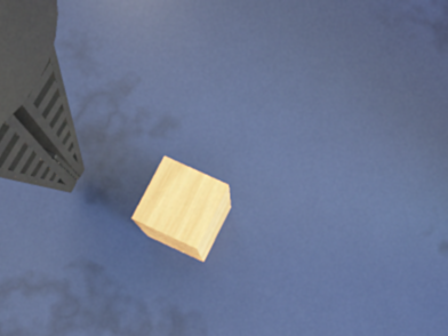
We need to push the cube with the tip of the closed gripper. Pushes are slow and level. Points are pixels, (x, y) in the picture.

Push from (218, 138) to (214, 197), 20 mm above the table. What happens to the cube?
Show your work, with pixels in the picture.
In the picture, it goes mostly down.
The center of mass is at (185, 212). Projected to the push's height, it's at (183, 208).
The push's line passes right of the center of mass.
Pushing down, right of the center of mass, turns it clockwise.
Answer: It slides, and turns clockwise by about 20° (seen from above).
